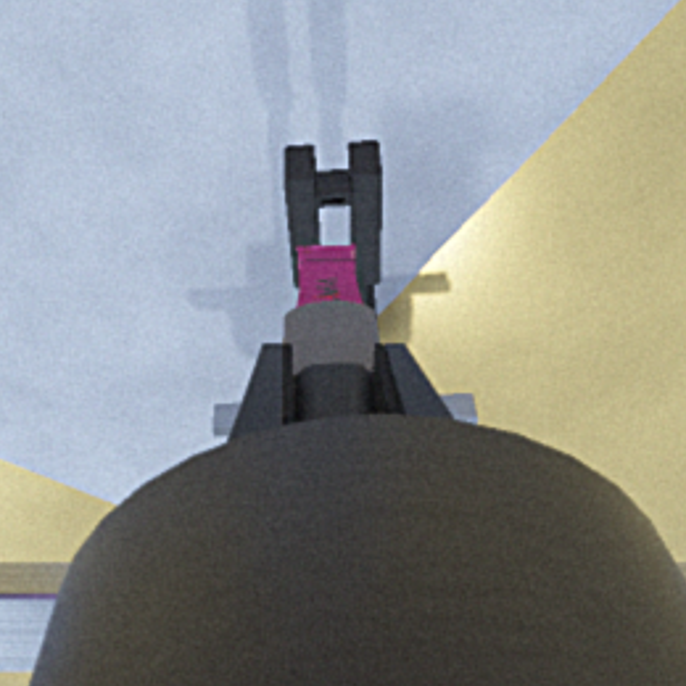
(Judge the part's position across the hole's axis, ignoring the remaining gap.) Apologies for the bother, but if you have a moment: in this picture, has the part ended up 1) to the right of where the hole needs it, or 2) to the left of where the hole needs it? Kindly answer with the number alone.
2

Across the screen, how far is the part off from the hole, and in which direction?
2 mm to the left

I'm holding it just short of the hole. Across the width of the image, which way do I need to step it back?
To the right.

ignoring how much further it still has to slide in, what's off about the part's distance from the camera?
it's too far
